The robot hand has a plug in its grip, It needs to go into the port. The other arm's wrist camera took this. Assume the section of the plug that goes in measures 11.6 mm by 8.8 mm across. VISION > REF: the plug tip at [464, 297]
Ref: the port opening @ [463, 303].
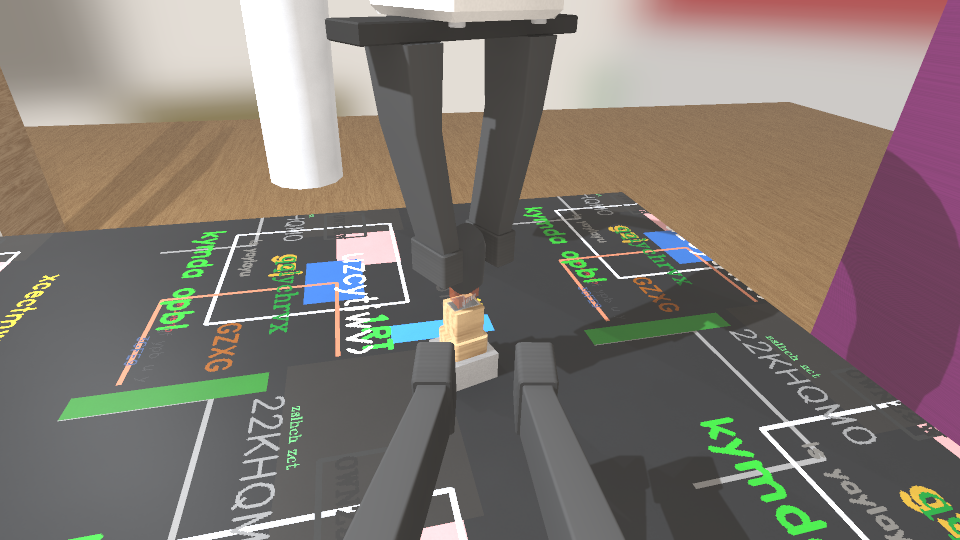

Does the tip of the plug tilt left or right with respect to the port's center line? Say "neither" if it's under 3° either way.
neither
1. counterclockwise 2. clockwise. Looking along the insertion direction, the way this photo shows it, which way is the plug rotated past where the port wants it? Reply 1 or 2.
1
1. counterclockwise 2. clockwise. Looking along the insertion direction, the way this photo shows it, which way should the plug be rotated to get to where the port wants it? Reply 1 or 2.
2
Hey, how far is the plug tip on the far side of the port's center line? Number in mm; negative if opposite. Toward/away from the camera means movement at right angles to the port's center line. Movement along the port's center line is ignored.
-1
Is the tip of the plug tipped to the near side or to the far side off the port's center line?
far side
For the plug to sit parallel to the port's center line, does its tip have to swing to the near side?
yes
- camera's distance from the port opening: 24.2 cm
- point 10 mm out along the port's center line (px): [463, 285]
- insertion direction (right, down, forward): [-0.02, 0.87, 0.49]
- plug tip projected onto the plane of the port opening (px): [464, 304]
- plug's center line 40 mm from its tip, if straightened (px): [464, 217]
